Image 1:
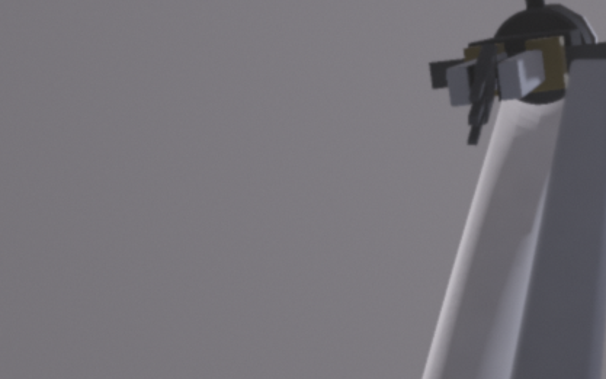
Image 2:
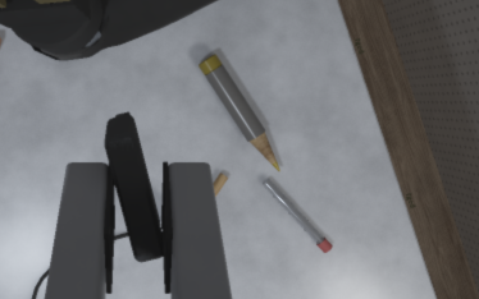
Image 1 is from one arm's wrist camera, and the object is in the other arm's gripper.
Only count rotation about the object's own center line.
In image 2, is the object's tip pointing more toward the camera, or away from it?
Away
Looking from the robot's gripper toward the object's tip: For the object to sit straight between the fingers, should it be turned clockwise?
Yes
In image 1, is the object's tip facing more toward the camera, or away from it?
Toward
